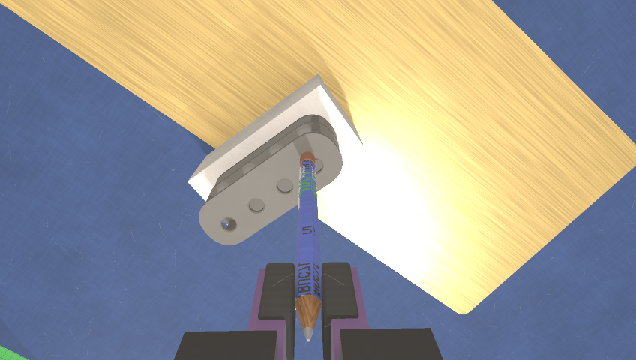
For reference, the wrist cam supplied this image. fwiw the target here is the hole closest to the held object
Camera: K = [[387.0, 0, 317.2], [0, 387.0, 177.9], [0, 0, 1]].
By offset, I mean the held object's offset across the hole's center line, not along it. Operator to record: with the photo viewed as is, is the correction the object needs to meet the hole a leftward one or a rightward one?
Rightward
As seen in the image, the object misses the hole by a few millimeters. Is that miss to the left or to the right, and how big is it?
To the left, 3.7 mm
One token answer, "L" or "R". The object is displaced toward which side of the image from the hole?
L
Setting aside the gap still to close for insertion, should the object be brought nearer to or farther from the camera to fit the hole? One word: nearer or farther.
farther
